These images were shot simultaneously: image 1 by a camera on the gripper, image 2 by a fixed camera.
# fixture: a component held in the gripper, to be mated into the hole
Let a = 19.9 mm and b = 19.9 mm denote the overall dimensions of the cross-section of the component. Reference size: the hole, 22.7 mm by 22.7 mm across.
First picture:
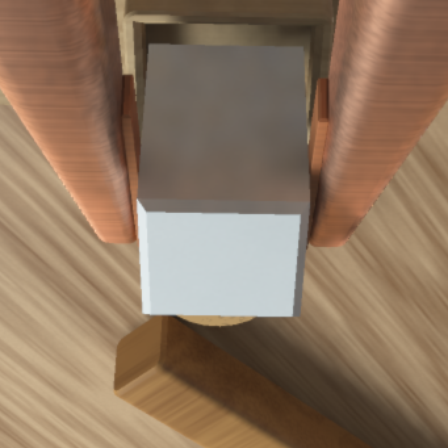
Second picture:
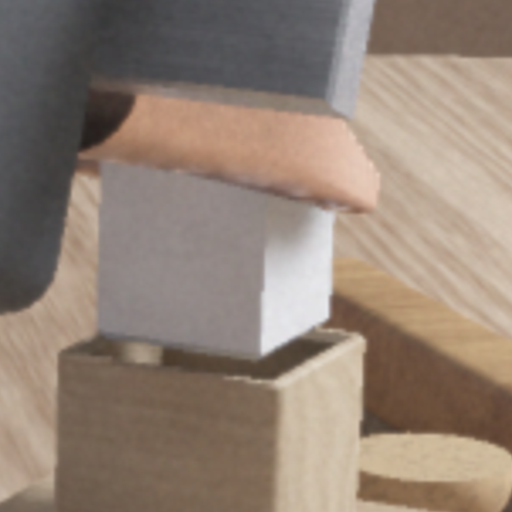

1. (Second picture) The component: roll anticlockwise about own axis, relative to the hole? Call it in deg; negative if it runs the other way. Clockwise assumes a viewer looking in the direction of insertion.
0.0
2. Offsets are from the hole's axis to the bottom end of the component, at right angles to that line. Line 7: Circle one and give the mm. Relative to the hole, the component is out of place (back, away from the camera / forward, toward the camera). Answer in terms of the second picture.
Forward, toward the camera, 0.7 mm
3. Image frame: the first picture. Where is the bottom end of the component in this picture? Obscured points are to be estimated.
(225, 100)
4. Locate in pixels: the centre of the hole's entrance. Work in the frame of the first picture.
(227, 98)
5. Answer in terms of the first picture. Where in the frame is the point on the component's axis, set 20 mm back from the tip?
(223, 204)
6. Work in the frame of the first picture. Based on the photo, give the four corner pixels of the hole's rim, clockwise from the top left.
(140, 27), (316, 30), (305, 162), (146, 159)
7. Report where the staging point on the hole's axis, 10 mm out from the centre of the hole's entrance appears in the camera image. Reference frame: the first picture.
(226, 147)
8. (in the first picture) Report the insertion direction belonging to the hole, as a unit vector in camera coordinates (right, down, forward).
[0.01, -0.77, 0.64]
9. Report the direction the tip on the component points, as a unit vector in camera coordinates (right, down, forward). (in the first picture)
[0.01, -0.77, 0.64]
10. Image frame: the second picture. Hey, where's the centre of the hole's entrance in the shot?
(213, 343)
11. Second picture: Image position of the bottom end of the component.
(213, 333)
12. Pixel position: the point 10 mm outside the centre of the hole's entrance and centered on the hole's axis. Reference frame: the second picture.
(216, 256)
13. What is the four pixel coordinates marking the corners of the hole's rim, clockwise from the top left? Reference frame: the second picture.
(79, 351), (163, 310), (343, 335), (267, 378)
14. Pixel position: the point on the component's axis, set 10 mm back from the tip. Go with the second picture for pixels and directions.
(216, 246)
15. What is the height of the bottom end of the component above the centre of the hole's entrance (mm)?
1.3 mm
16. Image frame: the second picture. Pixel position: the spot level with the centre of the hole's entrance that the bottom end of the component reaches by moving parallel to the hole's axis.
(213, 344)
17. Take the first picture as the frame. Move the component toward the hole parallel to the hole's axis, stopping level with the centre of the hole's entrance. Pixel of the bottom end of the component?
(225, 94)
